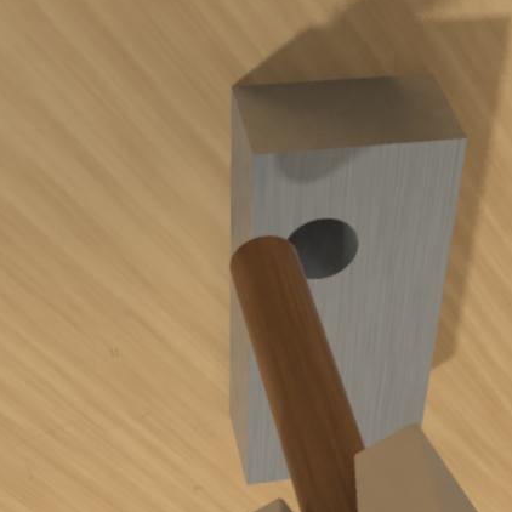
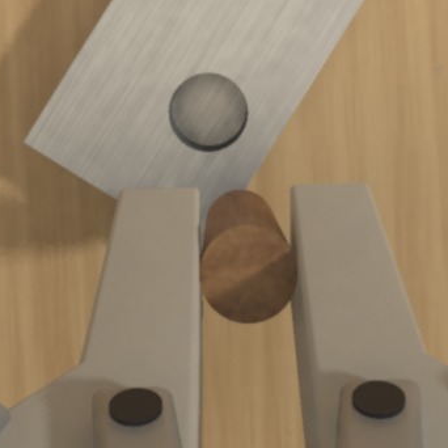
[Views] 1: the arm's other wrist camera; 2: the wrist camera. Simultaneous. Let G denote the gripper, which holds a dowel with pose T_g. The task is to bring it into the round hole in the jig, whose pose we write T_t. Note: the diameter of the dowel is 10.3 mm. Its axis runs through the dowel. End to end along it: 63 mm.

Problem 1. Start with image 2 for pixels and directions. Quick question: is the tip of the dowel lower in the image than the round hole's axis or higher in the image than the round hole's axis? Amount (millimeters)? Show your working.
Leading end at [240, 223], round hole at [208, 112]
Gap along the axis ≈ 15.0 mm
Pushed straight in, it lands at [238, 212]
Its miss has a component of 99.8 px down in the image
Scale that way ≈ 6.23 px/mm
Offset = 99.8 / 6.23 = 16.0 mm
=> lower, 16.0 mm
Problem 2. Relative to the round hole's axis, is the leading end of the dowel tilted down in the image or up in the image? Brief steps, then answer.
Leading end at [240, 223]
50 mm back along its center line: [246, 260]
If it were straight, that would be at [246, 279]
The difference has a component of 18.4 px up in the image
At about 8.76 px/mm, that's 18.4 / 8.76 = 2.1 mm
Its back end leans asin(2.1 / 50) = 2° that way, so its leading end points down in the image
=> down
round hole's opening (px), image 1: [320, 249]
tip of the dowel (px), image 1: [263, 262]
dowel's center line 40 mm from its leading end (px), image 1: [329, 468]
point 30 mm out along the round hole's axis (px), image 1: [365, 375]
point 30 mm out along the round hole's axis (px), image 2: [206, 122]
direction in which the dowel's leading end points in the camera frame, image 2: [-0.03, 0.01, 1.00]
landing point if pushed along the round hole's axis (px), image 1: [245, 201]
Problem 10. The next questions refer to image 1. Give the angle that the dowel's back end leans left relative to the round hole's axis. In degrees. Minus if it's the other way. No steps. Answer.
-1
